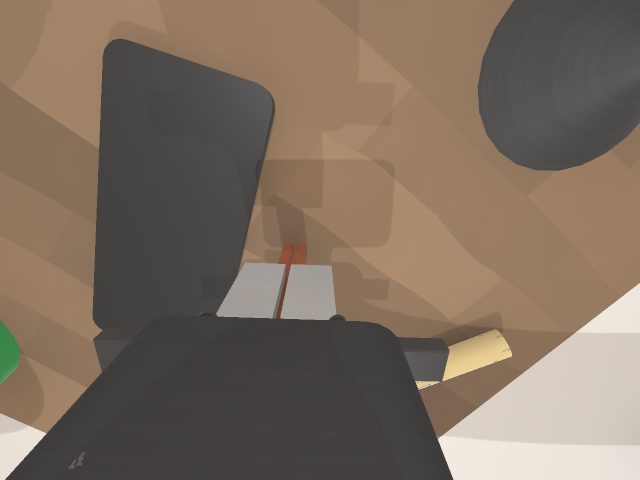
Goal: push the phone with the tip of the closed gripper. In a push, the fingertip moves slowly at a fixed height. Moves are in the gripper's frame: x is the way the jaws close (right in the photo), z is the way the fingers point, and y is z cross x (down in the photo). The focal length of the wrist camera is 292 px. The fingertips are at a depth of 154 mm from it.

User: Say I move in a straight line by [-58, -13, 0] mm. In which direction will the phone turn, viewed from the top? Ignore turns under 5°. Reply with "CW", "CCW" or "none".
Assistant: none
